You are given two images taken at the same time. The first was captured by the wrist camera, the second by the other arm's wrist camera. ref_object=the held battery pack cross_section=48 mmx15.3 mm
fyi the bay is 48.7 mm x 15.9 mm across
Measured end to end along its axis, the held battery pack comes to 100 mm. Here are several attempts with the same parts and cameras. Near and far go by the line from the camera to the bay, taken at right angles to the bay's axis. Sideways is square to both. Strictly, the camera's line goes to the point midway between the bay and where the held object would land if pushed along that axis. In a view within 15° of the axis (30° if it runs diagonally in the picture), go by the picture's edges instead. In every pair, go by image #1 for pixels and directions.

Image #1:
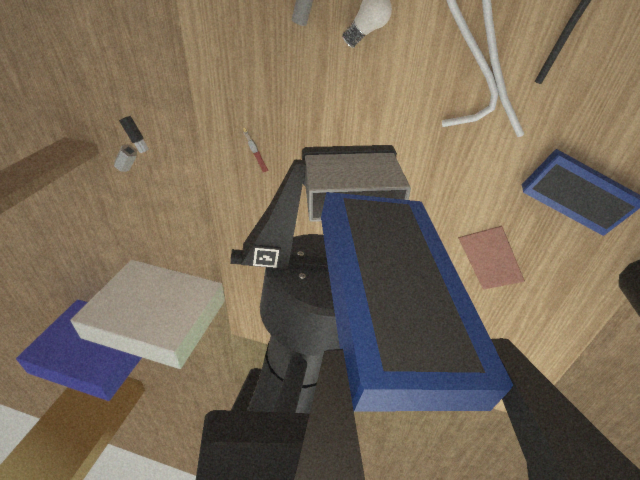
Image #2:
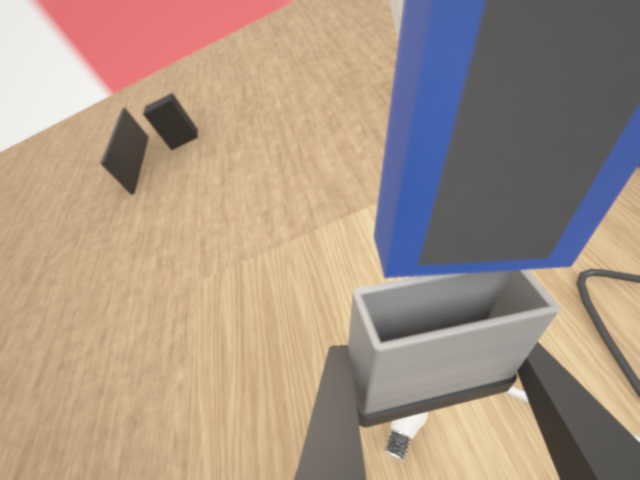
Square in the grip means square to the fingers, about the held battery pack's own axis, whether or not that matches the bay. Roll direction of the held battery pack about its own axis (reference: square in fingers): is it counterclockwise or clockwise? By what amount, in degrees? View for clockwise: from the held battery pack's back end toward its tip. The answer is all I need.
clockwise, 9.0°

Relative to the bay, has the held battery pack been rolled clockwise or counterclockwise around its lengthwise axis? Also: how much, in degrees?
clockwise, 9.0°

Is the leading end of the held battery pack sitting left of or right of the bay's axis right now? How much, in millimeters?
right, 5.1 mm

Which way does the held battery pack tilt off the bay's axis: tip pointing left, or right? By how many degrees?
0.0°
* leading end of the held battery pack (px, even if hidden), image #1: (370, 208)
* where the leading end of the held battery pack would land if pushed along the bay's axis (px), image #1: (366, 195)
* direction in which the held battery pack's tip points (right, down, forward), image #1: [-0.09, -0.65, 0.76]

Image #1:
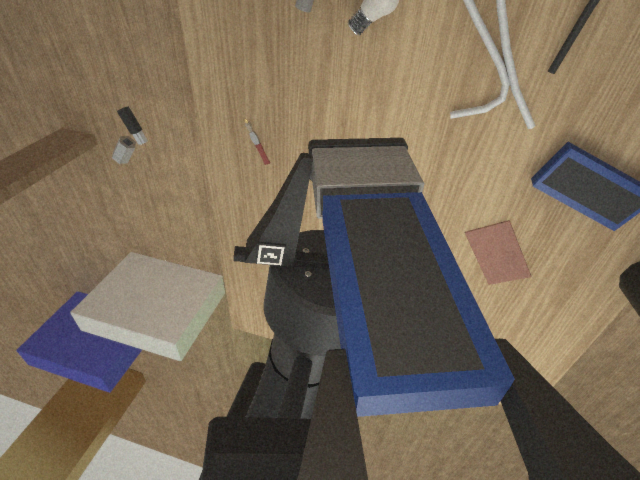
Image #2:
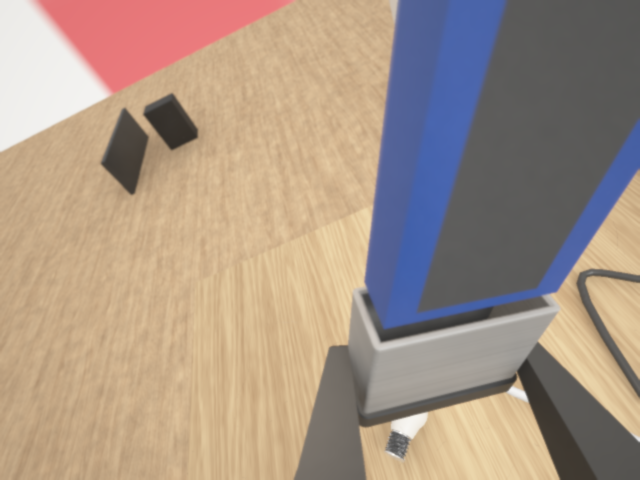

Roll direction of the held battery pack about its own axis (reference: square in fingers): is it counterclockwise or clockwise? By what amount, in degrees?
0.0°

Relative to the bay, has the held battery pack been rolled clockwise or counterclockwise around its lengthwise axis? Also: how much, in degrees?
0.0°

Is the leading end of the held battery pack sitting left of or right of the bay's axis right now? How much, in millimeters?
0.0 mm

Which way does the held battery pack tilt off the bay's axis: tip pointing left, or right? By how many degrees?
0.0°
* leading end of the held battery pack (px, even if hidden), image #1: (370, 205)
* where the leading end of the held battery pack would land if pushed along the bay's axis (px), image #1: (369, 201)
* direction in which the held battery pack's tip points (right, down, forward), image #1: [-0.09, -0.66, 0.74]

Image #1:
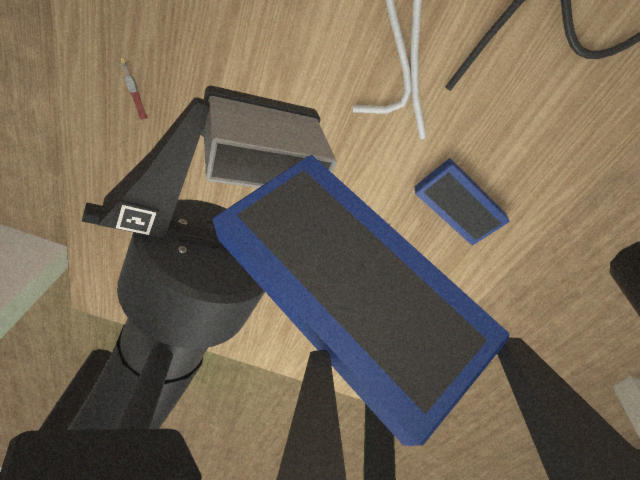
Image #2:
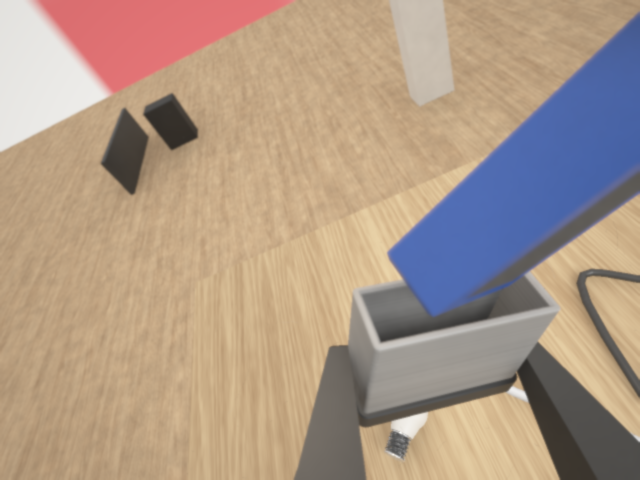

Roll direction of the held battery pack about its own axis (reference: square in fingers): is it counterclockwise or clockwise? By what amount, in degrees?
clockwise, 3.6°

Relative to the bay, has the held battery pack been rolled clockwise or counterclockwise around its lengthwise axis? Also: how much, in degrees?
counterclockwise, 22.2°

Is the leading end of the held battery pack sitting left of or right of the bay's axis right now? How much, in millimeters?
left, 6.0 mm

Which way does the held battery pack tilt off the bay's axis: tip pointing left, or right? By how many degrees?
left, 28.6°
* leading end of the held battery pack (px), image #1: (263, 194)
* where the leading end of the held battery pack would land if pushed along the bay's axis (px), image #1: (259, 174)
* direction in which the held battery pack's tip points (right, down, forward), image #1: [-0.68, -0.67, 0.29]

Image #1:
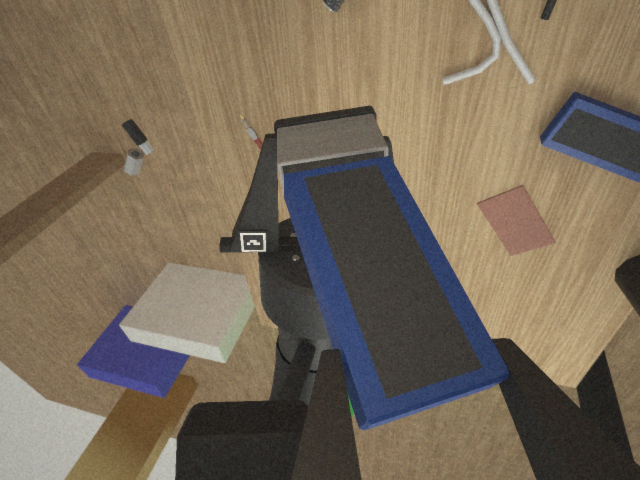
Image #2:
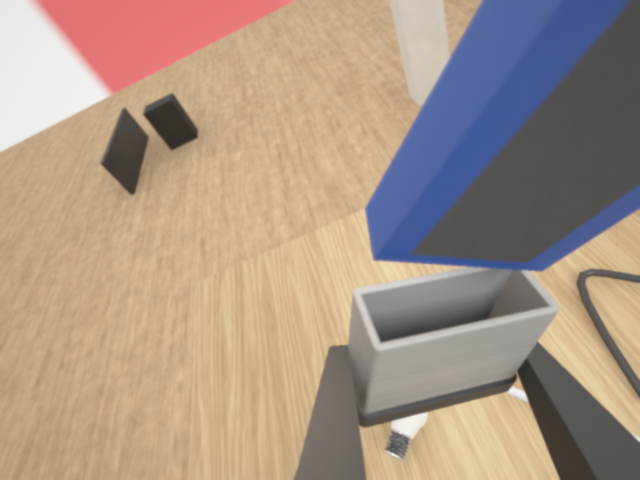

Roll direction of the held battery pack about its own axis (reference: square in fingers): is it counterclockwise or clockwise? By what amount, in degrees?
clockwise, 1.7°

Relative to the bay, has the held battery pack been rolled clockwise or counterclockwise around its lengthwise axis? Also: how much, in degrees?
clockwise, 8.0°

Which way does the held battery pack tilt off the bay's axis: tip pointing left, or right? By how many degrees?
left, 8.8°
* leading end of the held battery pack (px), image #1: (335, 175)
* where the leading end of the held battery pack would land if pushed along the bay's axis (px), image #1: (332, 159)
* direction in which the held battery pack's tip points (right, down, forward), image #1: [-0.29, -0.81, 0.51]

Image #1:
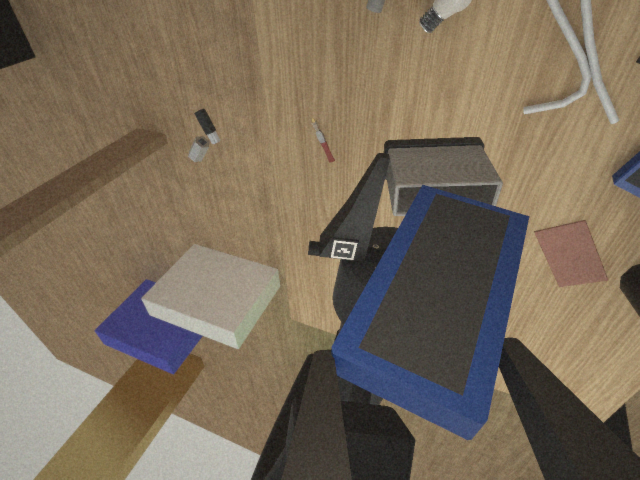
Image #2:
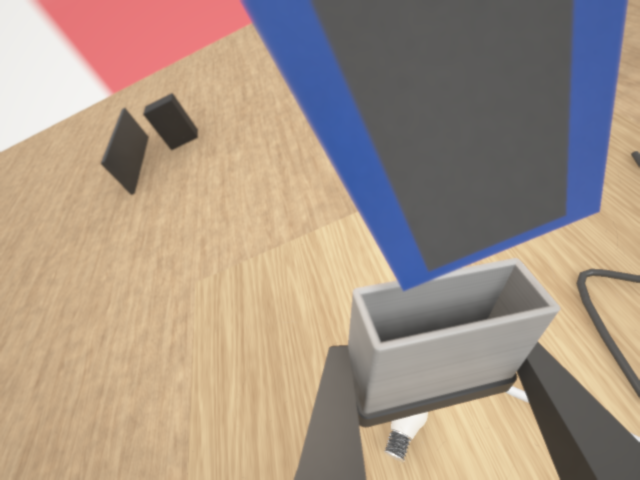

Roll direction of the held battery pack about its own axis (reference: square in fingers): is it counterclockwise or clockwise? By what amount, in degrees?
counterclockwise, 0.5°

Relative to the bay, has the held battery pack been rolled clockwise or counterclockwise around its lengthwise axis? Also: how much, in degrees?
clockwise, 4.7°

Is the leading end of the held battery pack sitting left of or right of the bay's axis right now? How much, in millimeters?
right, 8.3 mm

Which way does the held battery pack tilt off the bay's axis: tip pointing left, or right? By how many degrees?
right, 23.5°
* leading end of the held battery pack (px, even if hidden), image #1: (469, 211)
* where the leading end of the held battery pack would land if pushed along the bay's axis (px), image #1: (460, 190)
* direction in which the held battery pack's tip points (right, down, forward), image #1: [0.46, -0.62, 0.63]
